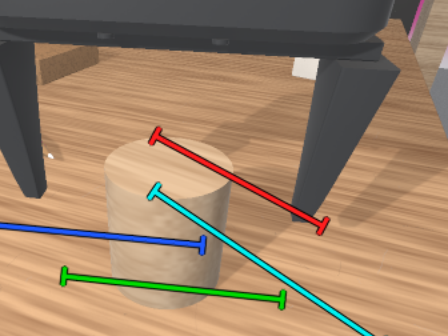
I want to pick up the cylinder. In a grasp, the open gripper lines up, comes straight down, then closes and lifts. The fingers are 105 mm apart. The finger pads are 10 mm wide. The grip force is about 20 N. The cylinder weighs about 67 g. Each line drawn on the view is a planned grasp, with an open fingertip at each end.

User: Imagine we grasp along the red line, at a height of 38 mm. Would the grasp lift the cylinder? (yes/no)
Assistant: no
